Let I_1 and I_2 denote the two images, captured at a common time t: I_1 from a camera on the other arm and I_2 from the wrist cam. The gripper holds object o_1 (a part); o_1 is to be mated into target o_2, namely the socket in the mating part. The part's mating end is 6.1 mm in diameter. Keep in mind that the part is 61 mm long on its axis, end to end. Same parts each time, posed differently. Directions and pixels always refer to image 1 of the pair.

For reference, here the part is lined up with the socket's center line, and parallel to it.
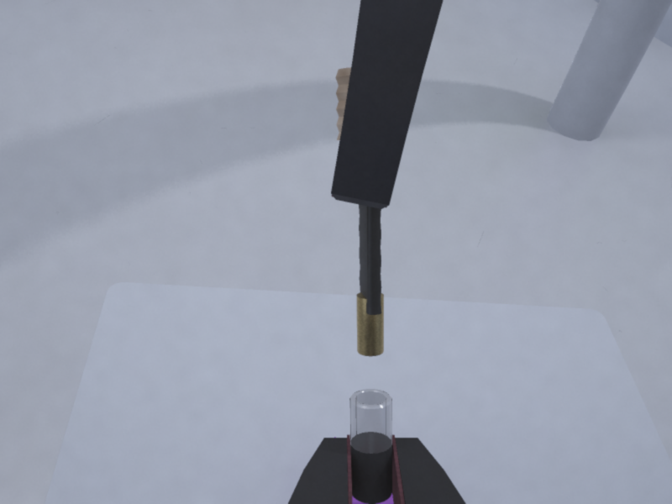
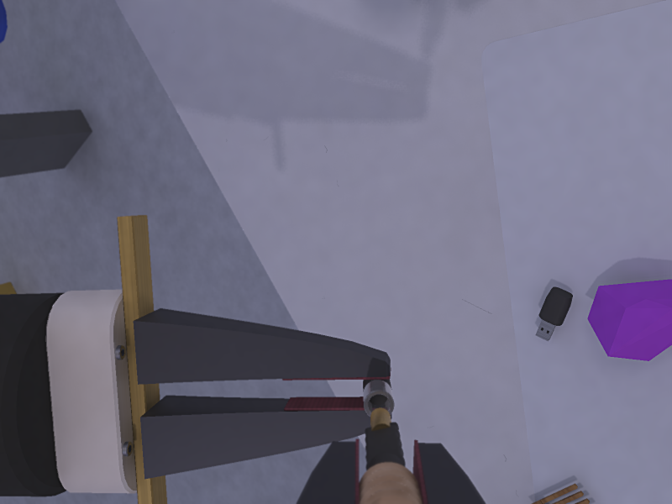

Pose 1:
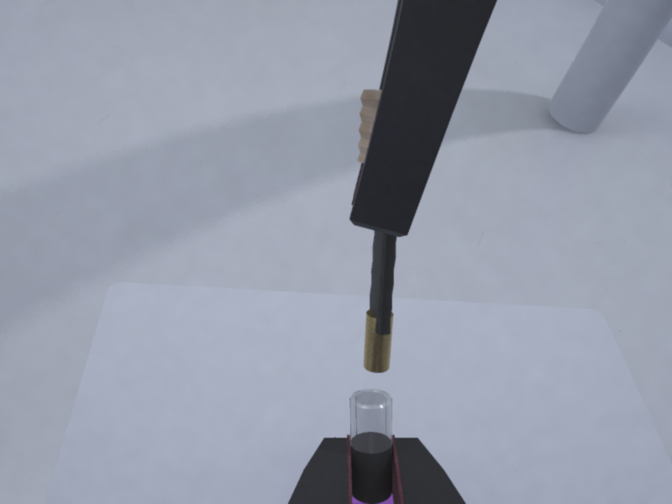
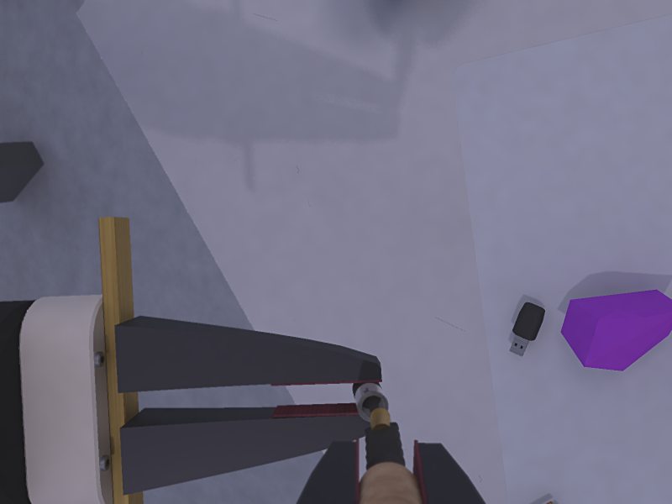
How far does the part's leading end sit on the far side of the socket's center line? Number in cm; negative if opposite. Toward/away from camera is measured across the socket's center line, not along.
0.1
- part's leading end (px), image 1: (376, 366)
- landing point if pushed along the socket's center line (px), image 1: (376, 394)
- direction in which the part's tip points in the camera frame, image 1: [-0.04, 0.96, 0.28]

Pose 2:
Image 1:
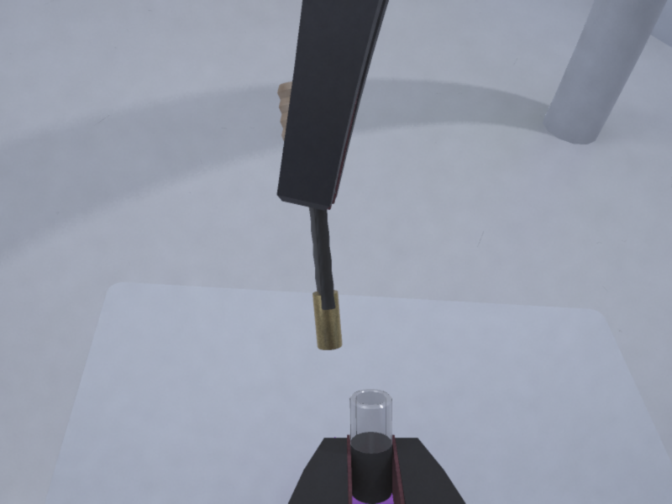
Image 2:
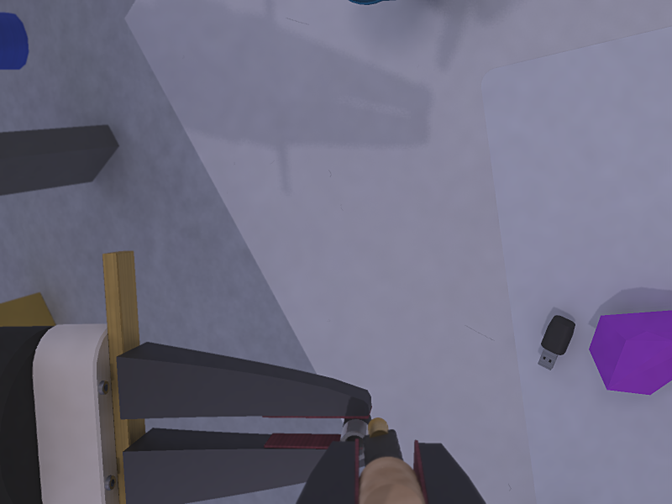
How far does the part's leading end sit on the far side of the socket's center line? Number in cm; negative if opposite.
0.8
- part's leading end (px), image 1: (329, 346)
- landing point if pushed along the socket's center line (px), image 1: (330, 383)
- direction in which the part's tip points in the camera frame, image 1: [0.08, 0.99, 0.14]

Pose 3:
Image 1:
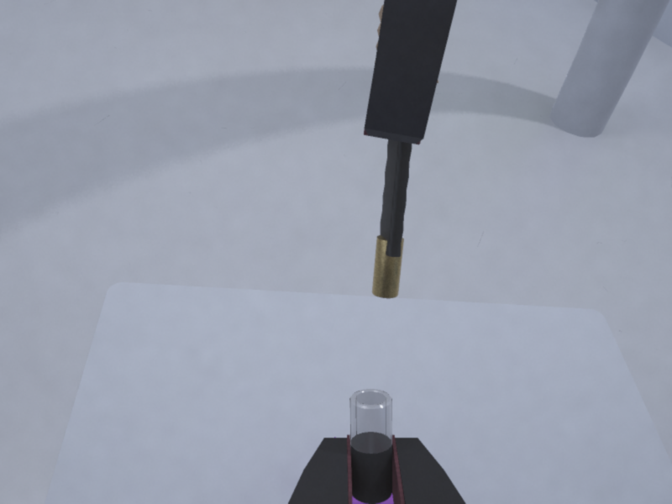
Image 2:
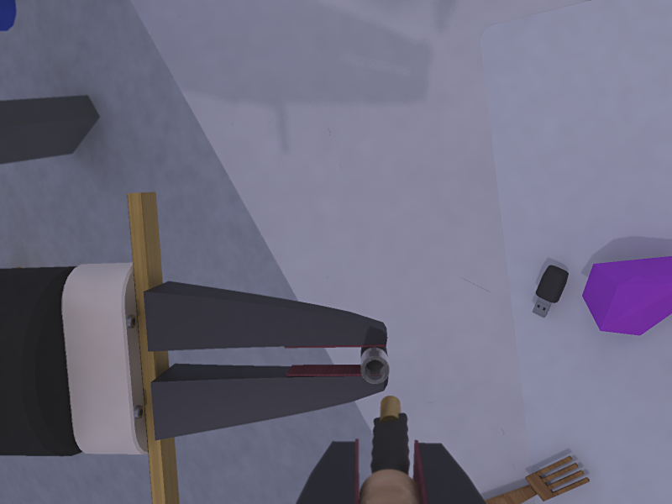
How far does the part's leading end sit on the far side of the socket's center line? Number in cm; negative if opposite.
0.4
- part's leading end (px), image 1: (384, 294)
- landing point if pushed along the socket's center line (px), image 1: (385, 389)
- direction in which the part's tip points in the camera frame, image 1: [-0.07, 0.97, 0.25]
